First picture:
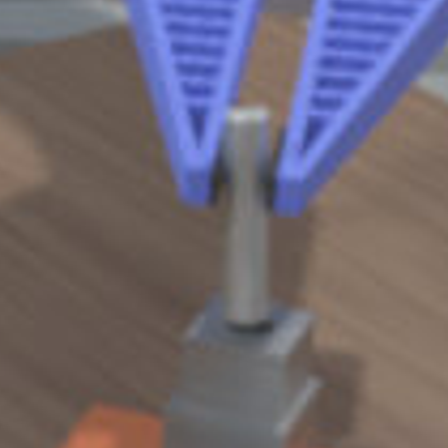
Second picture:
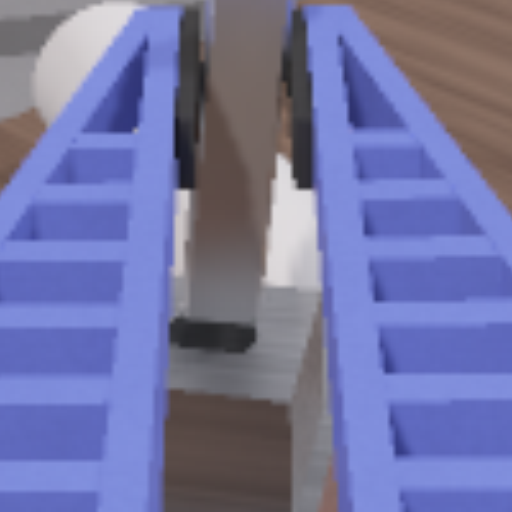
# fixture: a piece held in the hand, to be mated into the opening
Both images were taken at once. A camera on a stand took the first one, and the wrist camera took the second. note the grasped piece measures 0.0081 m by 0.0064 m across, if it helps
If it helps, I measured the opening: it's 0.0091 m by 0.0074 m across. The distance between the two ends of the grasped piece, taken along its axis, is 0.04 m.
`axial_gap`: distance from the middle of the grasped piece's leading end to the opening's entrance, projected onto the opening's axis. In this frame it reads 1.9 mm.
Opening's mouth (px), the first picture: (250, 324)
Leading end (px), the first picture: (245, 317)
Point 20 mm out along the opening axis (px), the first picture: (260, 228)
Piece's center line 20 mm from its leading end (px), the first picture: (246, 215)
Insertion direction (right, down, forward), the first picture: [0.02, 0.87, 0.50]
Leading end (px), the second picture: (220, 310)
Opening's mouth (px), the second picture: (211, 333)
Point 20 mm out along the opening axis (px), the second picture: (208, 152)
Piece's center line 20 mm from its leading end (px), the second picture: (236, 141)
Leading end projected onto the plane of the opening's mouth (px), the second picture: (220, 327)
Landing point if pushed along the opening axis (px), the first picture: (244, 326)
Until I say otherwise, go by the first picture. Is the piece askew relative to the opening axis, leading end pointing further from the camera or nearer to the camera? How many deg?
Nearer, 6 deg
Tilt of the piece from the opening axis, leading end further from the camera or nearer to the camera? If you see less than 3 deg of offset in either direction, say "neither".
Nearer
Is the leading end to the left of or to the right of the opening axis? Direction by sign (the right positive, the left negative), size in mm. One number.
-1.0
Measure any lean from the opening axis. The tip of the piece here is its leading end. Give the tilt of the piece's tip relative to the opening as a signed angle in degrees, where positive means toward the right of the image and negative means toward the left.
+5°
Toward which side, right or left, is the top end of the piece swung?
left
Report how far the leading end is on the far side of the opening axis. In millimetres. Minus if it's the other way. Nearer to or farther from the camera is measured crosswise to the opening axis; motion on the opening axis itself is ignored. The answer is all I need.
-1.0
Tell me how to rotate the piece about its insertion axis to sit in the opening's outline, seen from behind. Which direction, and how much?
Clockwise, 11 degrees
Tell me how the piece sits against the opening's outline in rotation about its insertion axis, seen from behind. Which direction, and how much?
Counterclockwise, 11 degrees
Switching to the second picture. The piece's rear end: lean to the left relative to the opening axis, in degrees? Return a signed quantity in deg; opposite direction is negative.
-5
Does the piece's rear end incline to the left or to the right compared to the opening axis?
Right
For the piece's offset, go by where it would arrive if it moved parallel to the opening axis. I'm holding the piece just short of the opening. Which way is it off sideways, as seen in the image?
Right.
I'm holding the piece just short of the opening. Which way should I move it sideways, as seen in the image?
Left.
